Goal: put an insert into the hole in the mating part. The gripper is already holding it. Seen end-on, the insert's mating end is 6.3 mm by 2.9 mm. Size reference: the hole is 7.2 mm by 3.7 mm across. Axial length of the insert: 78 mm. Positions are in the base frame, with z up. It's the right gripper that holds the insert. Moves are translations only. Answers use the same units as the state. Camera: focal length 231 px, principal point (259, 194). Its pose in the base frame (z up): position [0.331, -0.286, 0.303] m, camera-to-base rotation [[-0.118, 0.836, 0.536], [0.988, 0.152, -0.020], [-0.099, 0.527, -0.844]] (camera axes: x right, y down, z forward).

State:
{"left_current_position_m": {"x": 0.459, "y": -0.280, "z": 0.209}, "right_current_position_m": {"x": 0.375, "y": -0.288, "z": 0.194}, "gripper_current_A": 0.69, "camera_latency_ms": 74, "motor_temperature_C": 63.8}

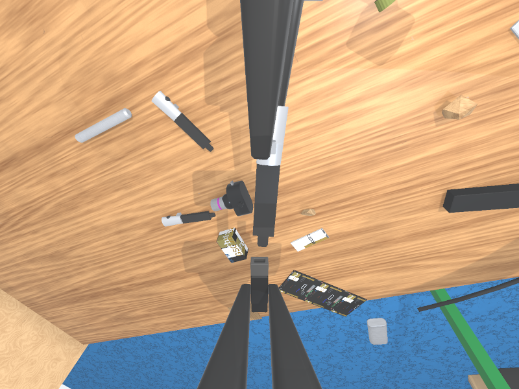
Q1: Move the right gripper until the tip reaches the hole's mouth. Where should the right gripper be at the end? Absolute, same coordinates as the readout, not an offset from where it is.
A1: {"x": 0.385, "y": -0.288, "z": 0.196}
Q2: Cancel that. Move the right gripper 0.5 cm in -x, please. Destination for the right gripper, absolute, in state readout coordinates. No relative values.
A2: {"x": 0.370, "y": -0.288, "z": 0.194}
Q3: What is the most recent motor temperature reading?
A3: 63.8 C
